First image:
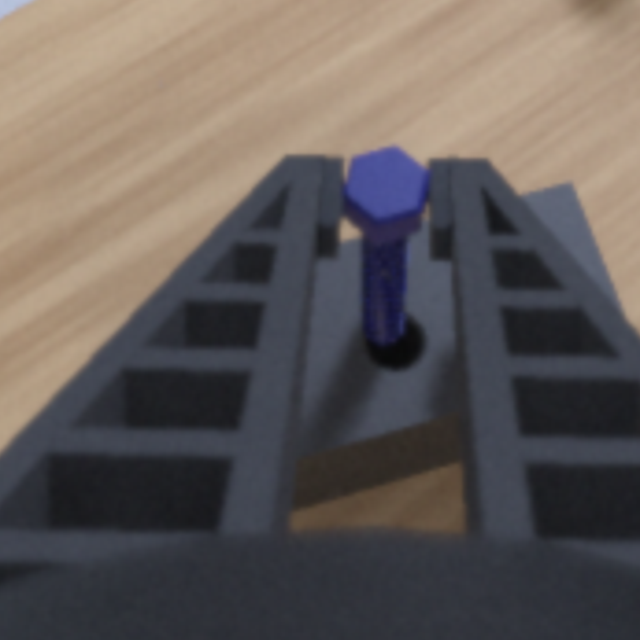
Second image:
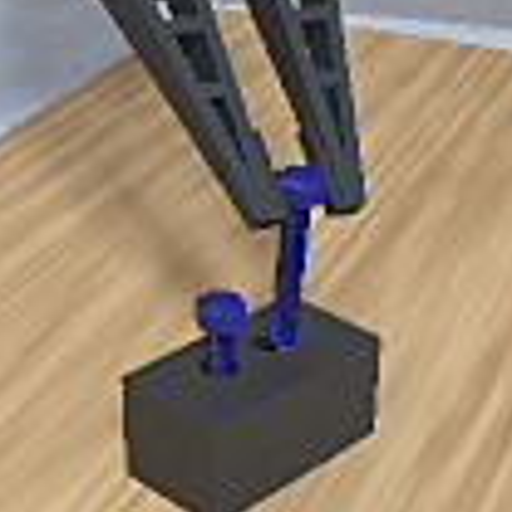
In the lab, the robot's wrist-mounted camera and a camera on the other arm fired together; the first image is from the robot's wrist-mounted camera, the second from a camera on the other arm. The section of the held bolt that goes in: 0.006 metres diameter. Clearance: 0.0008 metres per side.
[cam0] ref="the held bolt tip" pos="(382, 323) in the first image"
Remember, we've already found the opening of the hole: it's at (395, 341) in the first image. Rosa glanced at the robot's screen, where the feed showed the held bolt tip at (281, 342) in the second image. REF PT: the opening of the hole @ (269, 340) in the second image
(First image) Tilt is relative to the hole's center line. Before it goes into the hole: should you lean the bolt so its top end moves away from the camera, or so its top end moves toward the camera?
toward
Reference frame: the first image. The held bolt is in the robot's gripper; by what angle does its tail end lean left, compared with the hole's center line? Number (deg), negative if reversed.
4
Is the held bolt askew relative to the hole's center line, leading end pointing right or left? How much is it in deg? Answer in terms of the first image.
right, 4°
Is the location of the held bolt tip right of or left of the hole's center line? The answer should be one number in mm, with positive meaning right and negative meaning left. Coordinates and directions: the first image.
-2
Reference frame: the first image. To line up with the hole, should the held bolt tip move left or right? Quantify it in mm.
right, 2 mm
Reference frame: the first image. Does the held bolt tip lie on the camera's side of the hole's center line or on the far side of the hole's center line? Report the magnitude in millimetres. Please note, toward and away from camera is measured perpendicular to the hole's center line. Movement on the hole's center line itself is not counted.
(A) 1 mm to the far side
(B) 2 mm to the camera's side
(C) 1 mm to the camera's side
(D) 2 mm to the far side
D
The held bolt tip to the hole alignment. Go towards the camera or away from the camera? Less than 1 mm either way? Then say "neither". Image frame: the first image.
towards
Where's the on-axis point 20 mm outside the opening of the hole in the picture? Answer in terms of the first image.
(406, 282)
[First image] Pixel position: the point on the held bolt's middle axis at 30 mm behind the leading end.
(385, 217)
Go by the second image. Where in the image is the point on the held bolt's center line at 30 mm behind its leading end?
(296, 213)
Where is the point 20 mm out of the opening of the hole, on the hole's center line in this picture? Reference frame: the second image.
(270, 255)
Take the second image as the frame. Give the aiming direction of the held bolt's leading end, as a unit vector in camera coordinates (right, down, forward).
[-0.03, 0.82, 0.57]
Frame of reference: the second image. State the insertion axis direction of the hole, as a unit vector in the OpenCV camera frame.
[0.04, 0.84, 0.55]
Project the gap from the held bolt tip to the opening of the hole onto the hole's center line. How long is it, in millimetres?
0 mm
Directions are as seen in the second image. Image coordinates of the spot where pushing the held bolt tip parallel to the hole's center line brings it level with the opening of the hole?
(281, 343)
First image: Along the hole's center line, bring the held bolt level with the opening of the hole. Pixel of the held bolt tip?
(382, 324)
